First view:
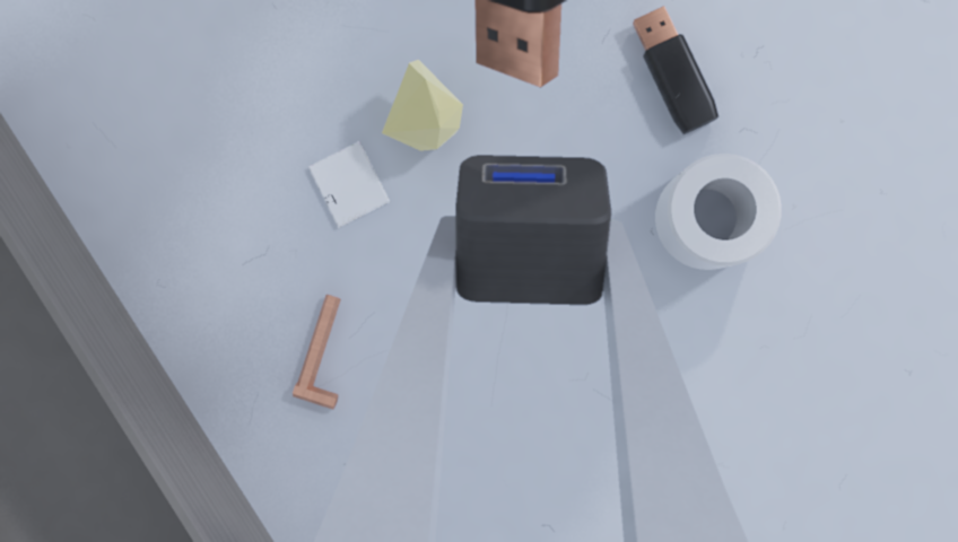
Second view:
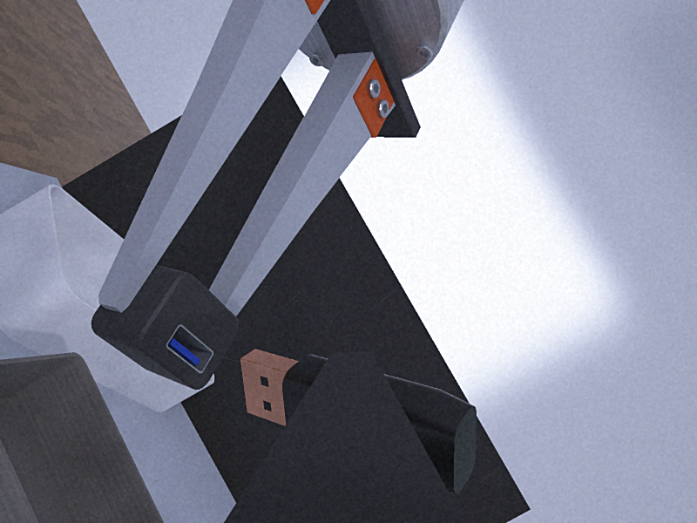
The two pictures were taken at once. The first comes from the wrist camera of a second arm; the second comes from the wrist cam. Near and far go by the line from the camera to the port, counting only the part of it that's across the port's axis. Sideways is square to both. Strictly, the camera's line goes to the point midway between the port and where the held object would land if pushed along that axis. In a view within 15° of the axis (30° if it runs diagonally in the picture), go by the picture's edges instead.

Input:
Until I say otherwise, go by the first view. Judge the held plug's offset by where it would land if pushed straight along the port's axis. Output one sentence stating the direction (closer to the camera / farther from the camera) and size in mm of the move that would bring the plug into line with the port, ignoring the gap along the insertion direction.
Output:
Move it 1.3 mm closer to the camera.

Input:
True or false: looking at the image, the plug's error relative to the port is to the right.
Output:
False

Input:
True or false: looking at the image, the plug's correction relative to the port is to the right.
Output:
True

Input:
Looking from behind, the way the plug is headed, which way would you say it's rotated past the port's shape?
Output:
Clockwise.

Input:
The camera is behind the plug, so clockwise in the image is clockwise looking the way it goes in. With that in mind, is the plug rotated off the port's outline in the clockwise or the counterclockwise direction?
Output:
It's rotated off in the clockwise direction.

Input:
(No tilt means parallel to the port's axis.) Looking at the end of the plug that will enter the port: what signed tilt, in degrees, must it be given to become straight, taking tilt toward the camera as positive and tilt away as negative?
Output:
2°

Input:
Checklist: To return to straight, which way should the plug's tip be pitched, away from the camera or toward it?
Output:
The tip should be pitched 2° toward the camera.
